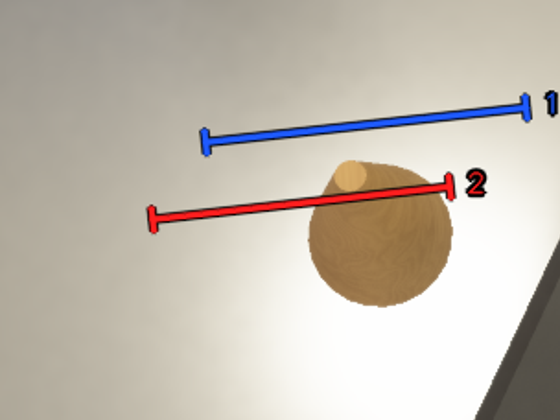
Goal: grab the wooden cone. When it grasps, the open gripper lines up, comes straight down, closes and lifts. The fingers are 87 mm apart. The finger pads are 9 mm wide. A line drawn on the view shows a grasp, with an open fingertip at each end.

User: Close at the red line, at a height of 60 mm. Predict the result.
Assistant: It's held firmly, and lifts cleanly.
